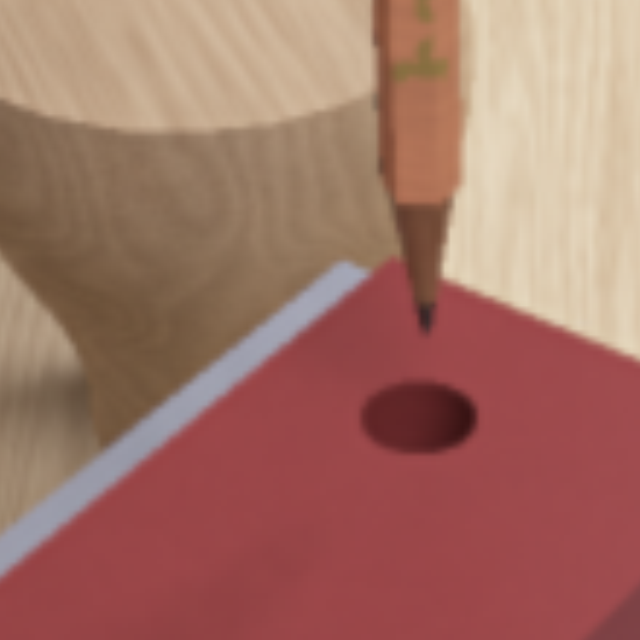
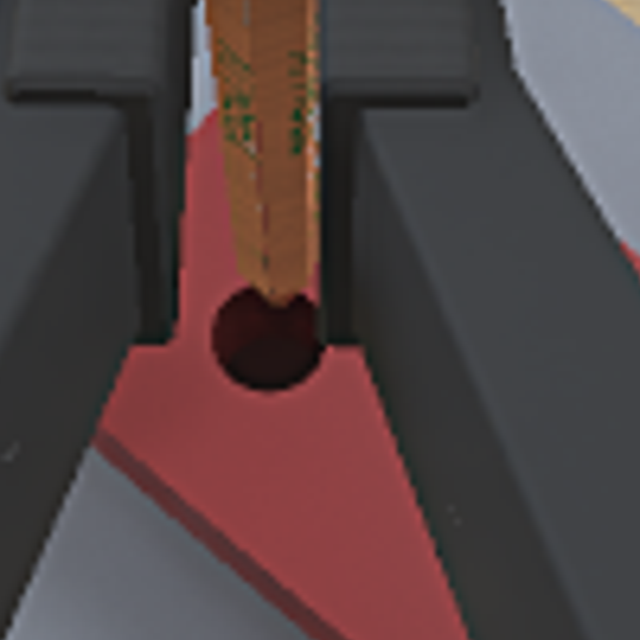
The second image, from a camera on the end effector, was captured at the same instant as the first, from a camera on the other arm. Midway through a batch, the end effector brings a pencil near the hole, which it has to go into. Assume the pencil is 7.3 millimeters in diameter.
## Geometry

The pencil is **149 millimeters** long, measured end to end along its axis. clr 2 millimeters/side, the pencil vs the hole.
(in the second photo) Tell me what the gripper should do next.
It's lined up and straight, so guide it straight in.
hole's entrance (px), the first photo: (419, 417)
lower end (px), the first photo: (426, 333)
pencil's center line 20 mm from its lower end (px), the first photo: (420, 146)
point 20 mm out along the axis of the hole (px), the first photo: (412, 241)
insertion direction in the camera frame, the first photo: [-0.06, 0.68, 0.73]
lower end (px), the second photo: (280, 303)
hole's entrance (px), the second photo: (268, 336)
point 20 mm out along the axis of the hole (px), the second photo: (264, 287)
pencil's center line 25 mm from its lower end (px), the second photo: (276, 232)
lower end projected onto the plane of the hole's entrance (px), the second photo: (282, 328)
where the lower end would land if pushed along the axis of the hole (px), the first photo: (429, 425)

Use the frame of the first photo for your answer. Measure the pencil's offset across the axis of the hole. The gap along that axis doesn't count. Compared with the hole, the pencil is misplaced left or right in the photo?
Right
